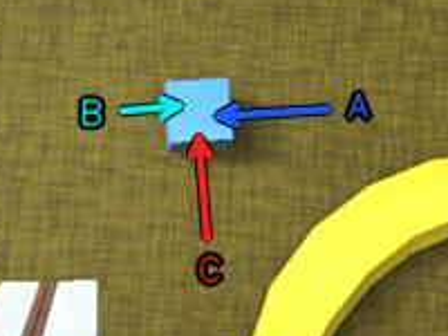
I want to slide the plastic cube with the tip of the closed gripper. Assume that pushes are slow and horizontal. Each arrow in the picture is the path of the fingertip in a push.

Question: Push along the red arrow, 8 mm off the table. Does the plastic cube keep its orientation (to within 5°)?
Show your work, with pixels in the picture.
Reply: The push goes from (207, 238) to (198, 138).
In the picture, it goes mostly up.
The center of mass is at (196, 116).
The push's line passes through the center of mass.
Pushing up, through the center of mass, slides it with almost no turn.
Answer: Yes
